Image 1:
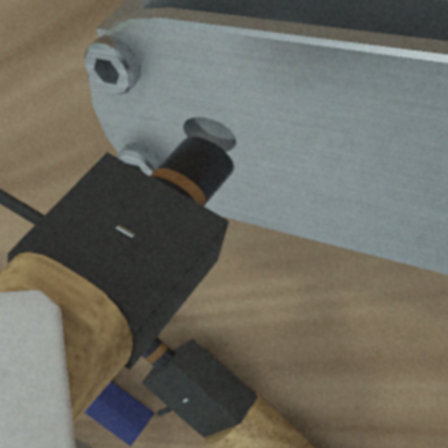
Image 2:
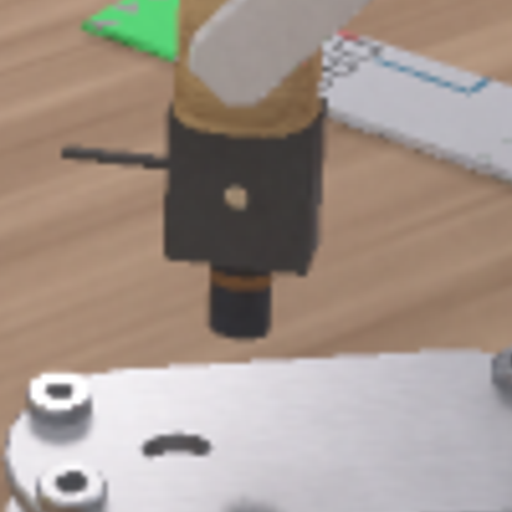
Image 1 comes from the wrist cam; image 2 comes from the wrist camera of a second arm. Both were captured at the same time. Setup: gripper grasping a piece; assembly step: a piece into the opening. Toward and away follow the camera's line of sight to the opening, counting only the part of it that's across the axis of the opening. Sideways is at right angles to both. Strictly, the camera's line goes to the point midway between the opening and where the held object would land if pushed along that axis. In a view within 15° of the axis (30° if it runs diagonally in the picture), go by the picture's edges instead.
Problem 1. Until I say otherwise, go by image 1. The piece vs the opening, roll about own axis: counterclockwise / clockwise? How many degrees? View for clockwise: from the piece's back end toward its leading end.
20.5° clockwise
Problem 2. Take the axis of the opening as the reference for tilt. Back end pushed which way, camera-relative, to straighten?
Away from the camera.
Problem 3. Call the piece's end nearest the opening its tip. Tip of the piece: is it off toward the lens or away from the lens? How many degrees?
Away from the lens, 2.1°
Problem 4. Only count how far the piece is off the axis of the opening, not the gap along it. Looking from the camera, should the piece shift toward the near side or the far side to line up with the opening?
Far side
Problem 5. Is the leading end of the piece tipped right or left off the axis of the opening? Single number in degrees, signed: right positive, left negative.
1.8
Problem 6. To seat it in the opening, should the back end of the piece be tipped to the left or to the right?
right
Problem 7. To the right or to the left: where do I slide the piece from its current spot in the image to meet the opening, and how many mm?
To the left, 1 mm
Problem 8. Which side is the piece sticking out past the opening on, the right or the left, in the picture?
right
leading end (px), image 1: [209, 154]
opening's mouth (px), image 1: [209, 134]
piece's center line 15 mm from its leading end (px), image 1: [115, 260]
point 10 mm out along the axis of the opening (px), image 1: [157, 197]
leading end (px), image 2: [238, 329]
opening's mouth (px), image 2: [175, 448]
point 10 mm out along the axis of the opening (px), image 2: [178, 355]
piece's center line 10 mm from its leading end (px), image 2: [242, 229]
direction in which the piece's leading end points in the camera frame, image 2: [0.05, 0.79, 0.61]
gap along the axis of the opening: 8 mm
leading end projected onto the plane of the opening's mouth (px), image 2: [235, 407]
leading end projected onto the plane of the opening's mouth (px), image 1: [254, 99]
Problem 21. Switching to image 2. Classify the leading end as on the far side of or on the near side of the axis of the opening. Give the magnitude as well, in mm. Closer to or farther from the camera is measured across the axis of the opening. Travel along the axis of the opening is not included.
6 mm to the far side
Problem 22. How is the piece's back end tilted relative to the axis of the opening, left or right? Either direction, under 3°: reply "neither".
neither
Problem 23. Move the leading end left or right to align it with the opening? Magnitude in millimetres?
5 mm left
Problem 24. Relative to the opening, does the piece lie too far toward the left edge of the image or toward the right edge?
It lies too far toward the right edge.
